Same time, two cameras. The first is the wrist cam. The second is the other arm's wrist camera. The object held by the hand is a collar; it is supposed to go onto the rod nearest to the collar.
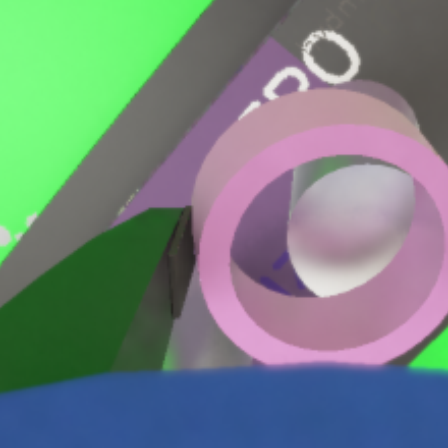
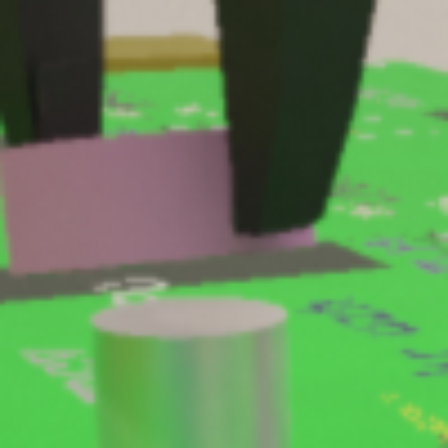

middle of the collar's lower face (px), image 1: (318, 210)
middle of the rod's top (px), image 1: (366, 239)
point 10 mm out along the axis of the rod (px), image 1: (368, 268)
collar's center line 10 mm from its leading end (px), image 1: (332, 242)
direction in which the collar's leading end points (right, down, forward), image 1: [-0.20, -0.31, 0.93]
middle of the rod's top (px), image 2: (189, 316)
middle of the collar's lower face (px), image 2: (166, 262)
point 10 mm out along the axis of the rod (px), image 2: (186, 233)
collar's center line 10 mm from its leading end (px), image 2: (155, 175)
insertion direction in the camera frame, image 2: [-0.02, 0.97, 0.23]
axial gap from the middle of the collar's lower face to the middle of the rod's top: 8.5 mm
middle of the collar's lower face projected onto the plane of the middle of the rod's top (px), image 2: (169, 335)
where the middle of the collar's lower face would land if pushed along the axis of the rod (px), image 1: (319, 187)
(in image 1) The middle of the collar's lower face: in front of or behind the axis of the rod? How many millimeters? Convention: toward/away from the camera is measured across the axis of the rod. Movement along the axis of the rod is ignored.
in front, 8.1 mm
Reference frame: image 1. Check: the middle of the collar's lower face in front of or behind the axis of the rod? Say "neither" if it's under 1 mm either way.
in front
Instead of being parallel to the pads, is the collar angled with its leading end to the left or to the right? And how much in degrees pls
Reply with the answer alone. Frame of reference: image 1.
left, 11.0°
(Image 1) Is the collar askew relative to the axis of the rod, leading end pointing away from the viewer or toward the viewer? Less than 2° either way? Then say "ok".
toward
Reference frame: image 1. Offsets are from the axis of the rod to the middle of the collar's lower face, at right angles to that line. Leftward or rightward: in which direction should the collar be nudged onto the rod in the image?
Rightward
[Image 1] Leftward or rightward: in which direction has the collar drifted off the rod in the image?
Leftward
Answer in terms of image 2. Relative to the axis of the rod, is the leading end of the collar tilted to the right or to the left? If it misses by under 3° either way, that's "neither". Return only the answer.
right
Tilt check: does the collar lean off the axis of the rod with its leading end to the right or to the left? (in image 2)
right
